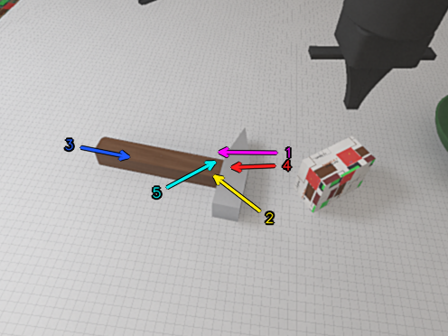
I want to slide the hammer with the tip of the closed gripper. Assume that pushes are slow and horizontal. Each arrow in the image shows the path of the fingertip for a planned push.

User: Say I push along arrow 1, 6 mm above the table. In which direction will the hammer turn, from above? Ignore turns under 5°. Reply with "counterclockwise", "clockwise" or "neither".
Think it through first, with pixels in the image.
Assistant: The push goes from (275, 152) to (219, 152).
In the image, it goes mostly left.
The center of mass is at (227, 176).
The push's line passes above the center of mass.
Pushing left, above the center of mass, turns it counterclockwise.
Answer: counterclockwise
